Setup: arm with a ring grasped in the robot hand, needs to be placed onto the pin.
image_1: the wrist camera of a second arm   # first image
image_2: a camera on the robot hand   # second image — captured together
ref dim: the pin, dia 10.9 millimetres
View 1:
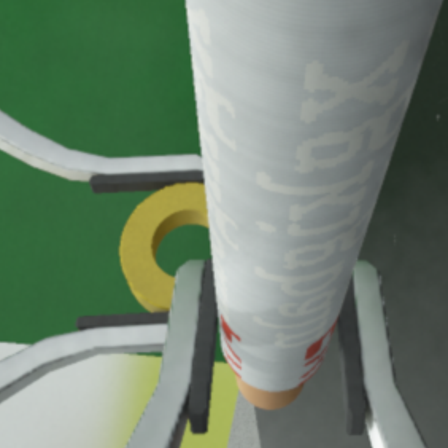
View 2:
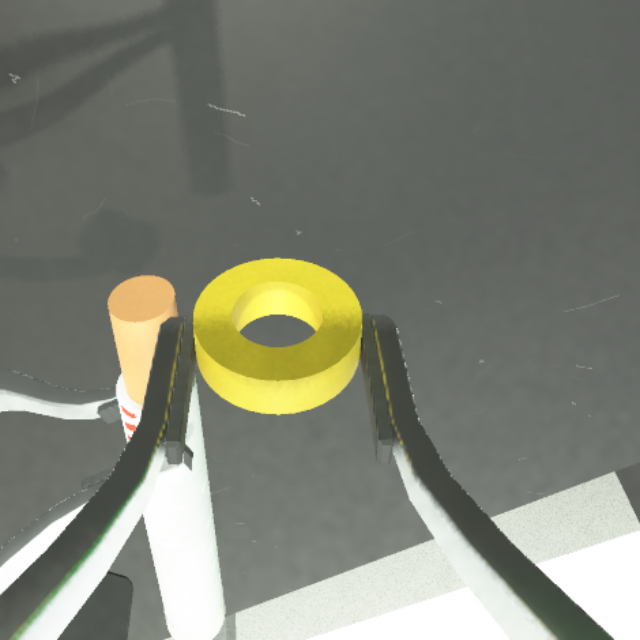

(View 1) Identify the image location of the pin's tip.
(270, 371)
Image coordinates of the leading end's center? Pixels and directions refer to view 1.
(187, 243)
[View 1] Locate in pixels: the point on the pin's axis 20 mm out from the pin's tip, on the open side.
(267, 398)
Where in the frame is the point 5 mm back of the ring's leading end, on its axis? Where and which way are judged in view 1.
(189, 253)
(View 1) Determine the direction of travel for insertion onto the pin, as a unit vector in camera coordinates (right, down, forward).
[0.04, -0.58, -0.81]
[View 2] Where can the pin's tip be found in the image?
(141, 297)
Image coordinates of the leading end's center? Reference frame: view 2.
(277, 345)
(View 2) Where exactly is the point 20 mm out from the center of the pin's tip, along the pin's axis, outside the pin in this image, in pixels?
(124, 197)
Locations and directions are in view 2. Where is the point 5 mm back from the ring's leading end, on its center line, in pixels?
(277, 320)
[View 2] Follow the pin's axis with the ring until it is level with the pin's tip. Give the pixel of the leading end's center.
(278, 359)
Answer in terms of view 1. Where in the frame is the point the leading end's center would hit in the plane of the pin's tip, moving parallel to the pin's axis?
(186, 237)
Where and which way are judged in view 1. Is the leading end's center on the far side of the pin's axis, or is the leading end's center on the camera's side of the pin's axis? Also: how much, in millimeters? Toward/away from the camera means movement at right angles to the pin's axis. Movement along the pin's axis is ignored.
23 mm to the far side
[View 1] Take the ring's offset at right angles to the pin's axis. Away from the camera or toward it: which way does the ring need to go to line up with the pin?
toward
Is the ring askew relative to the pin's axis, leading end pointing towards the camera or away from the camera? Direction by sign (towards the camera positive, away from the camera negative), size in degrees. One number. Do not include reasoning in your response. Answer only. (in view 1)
0.6
